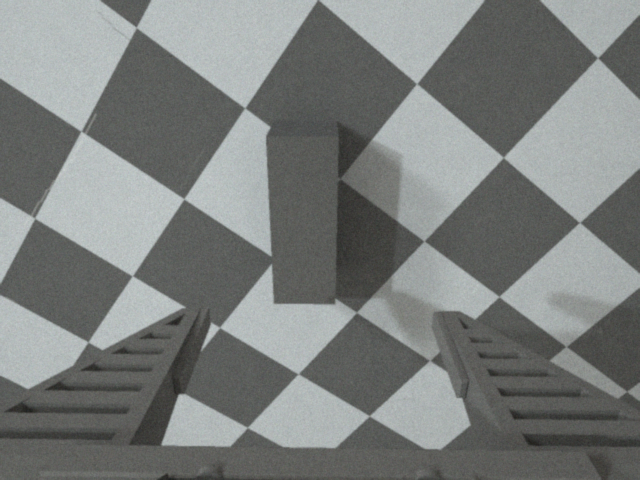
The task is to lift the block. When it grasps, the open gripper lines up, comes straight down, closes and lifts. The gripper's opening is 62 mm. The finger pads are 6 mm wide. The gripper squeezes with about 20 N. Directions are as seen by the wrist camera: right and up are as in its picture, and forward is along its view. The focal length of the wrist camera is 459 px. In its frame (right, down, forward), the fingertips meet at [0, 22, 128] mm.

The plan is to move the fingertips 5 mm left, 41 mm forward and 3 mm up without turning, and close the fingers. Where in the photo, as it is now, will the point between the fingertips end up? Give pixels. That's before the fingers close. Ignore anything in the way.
[306, 290]

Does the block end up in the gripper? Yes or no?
No
